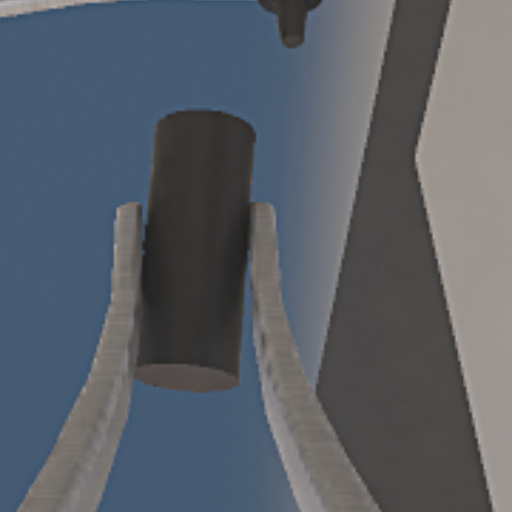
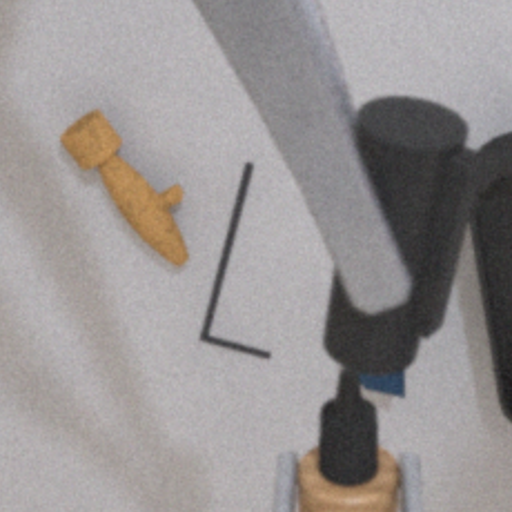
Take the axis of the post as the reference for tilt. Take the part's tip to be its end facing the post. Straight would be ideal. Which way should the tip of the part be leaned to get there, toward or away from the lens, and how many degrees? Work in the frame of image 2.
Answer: Toward the lens, 4°

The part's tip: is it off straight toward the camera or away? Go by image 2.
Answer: Away, by 4°.

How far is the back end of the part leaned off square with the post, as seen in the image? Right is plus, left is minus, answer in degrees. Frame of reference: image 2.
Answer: 8°

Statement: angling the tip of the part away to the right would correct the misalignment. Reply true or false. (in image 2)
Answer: true

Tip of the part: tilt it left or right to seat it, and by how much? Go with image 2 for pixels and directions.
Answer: Right by 8°

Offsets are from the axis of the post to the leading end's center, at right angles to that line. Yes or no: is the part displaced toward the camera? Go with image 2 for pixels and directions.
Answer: Yes

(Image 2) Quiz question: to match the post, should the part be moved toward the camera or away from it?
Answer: Away from it

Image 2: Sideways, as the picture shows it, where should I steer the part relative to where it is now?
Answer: Further left
